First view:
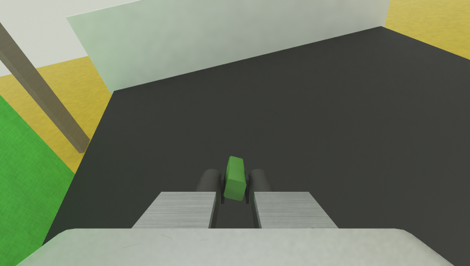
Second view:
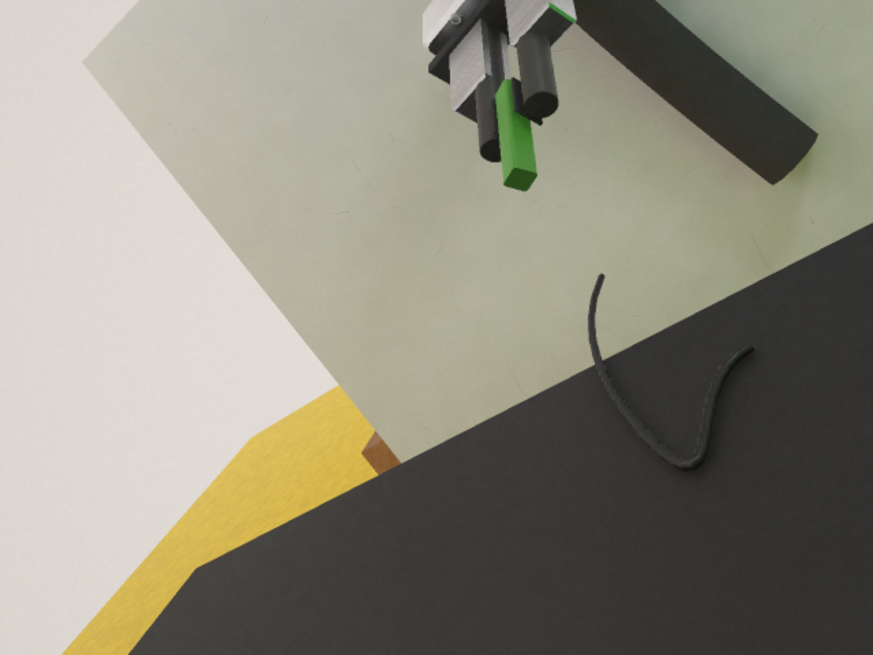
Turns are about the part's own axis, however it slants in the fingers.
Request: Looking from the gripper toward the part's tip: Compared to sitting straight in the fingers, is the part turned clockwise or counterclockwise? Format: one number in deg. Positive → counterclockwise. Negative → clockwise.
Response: -14
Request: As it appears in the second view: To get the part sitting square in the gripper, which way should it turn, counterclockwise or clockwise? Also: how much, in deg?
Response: Clockwise, 14°
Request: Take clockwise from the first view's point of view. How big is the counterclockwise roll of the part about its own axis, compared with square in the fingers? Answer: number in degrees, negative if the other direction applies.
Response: -14
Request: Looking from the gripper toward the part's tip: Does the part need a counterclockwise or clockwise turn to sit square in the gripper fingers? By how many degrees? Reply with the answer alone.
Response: Counterclockwise, 14°
